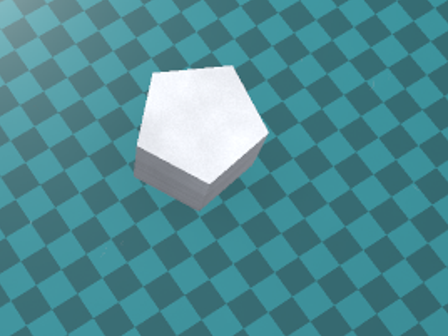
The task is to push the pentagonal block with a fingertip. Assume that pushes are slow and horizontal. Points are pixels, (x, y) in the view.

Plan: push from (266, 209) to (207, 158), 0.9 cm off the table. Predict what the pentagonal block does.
It slides along with almost no turn.
